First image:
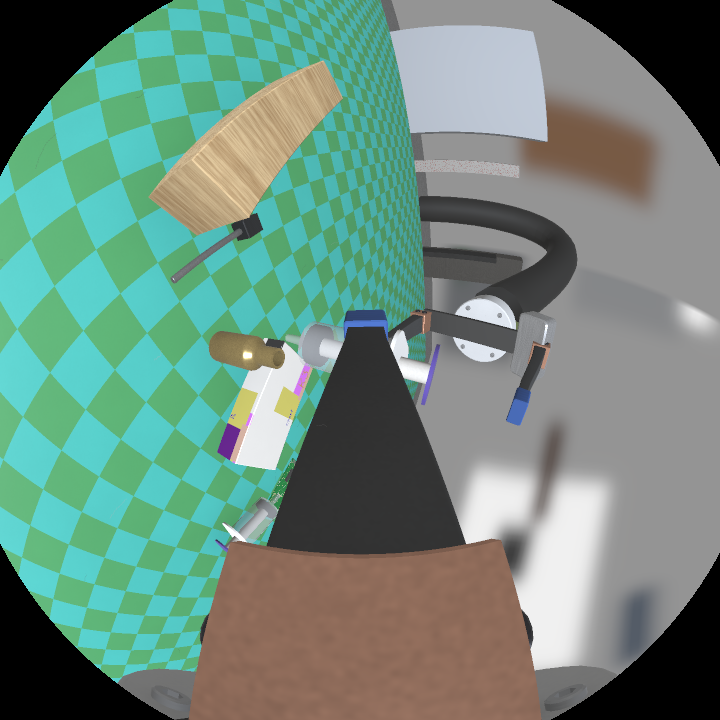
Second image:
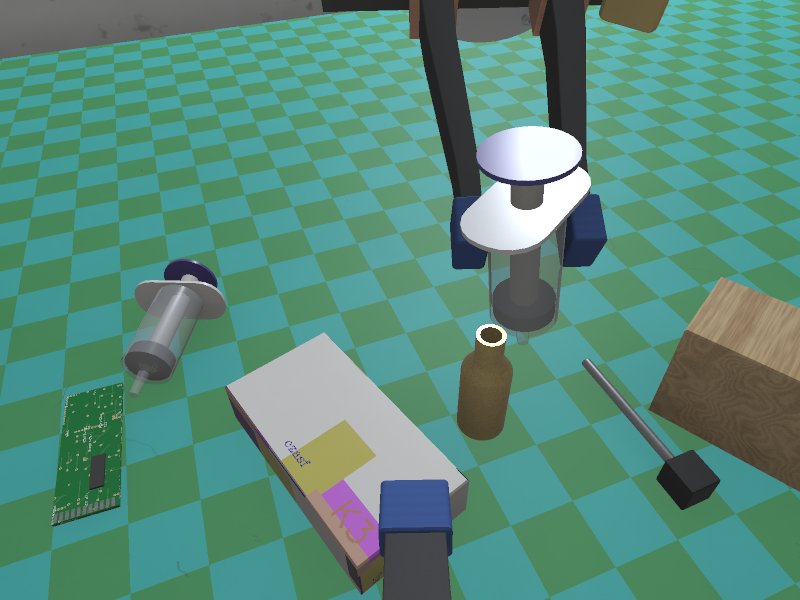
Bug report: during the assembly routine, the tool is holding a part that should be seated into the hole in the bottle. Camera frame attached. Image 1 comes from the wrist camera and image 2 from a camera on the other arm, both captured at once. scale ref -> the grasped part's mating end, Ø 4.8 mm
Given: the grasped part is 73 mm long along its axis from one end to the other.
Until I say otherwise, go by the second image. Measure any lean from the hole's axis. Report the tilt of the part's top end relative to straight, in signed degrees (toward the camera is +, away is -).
+3°
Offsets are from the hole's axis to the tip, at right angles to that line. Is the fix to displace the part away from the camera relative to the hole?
Yes
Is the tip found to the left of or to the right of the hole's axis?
Right
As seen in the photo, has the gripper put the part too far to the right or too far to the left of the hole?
It has put it too far to the right.
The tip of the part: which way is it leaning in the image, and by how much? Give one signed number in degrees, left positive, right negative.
-6°
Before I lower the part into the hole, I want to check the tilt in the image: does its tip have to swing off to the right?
No
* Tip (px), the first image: [287, 337]
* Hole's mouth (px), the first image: [278, 358]
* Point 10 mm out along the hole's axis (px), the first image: [293, 361]
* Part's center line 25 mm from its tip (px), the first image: [330, 348]
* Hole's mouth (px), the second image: [491, 335]
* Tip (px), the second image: [522, 341]
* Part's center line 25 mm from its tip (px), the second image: [524, 288]
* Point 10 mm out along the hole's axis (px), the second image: [493, 315]
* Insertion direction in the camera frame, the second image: [0.02, 0.73, 0.68]
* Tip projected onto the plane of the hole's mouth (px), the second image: [521, 347]
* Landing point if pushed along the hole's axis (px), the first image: [282, 336]
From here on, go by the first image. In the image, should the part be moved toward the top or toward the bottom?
Bottom
